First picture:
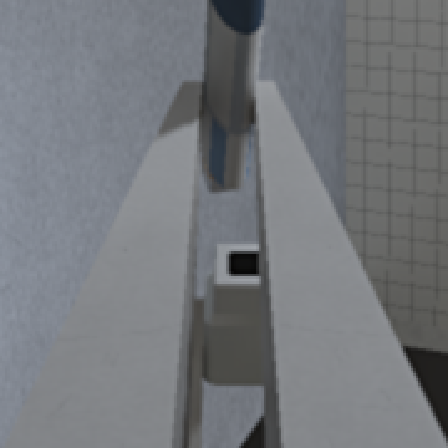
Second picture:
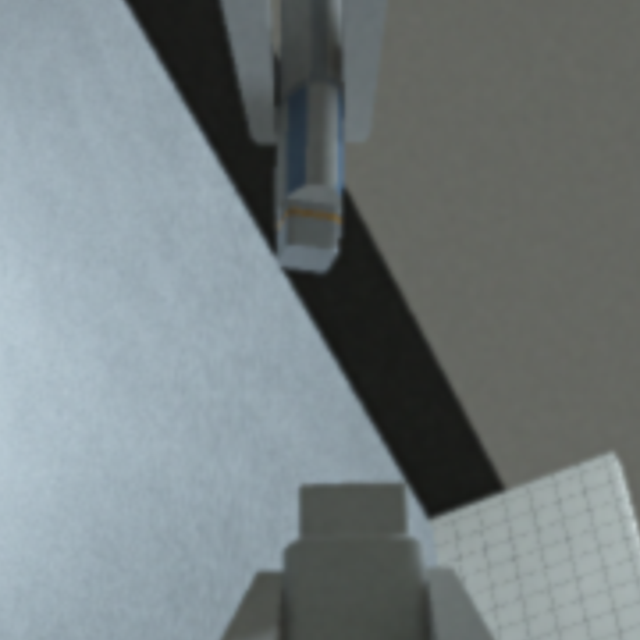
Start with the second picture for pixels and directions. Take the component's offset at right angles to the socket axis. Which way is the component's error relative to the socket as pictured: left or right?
Left
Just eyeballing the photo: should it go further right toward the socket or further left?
It should go further right.
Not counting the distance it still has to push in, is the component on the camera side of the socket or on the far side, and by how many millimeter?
On the camera side, 10 mm.
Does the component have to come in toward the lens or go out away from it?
out
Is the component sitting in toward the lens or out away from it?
in
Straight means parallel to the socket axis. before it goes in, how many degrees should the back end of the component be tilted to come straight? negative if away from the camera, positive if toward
-14°
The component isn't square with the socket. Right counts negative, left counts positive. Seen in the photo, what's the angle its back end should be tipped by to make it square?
2°
